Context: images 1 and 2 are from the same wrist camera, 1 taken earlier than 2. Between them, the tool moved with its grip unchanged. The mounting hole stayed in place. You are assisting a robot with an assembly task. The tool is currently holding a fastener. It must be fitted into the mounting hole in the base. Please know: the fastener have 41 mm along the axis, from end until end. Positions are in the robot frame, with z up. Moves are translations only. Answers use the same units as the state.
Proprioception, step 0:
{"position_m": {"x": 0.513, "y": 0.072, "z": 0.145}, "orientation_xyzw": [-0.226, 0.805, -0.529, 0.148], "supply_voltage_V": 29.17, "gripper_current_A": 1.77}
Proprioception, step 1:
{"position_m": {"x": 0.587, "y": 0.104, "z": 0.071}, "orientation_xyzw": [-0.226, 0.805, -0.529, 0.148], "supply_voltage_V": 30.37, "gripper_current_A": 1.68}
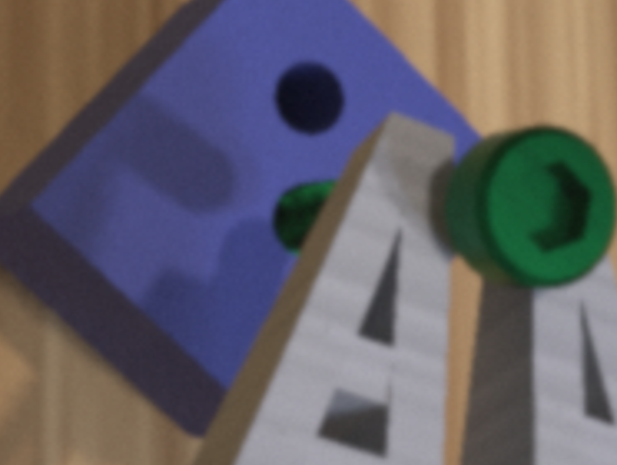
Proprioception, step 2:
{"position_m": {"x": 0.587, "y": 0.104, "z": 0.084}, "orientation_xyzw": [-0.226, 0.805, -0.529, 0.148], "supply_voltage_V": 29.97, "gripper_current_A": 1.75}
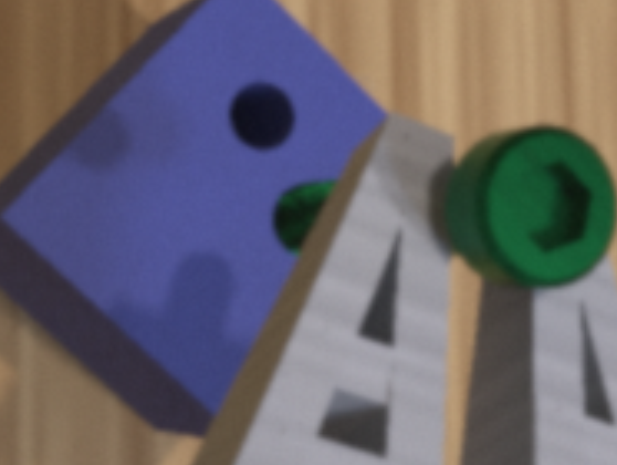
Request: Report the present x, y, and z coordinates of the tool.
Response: {"x": 0.587, "y": 0.104, "z": 0.084}
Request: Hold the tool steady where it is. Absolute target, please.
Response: {"x": 0.587, "y": 0.104, "z": 0.084}
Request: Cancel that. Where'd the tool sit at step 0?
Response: {"x": 0.513, "y": 0.072, "z": 0.145}
